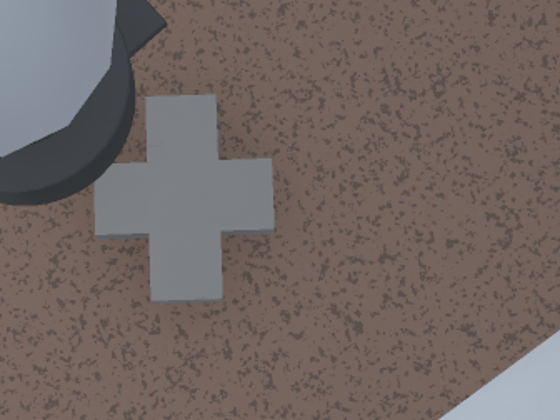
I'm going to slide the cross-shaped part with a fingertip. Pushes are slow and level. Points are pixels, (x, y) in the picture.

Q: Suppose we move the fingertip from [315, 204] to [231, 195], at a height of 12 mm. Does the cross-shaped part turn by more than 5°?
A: No
